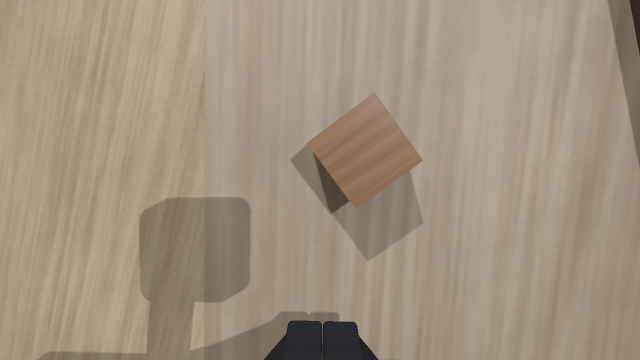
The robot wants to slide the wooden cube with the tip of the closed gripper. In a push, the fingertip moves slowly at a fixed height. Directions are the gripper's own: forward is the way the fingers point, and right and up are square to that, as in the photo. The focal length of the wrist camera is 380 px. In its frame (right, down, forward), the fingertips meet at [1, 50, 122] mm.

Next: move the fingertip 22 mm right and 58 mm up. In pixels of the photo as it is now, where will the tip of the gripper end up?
[399, 154]

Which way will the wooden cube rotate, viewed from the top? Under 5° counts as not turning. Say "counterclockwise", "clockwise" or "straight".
counterclockwise
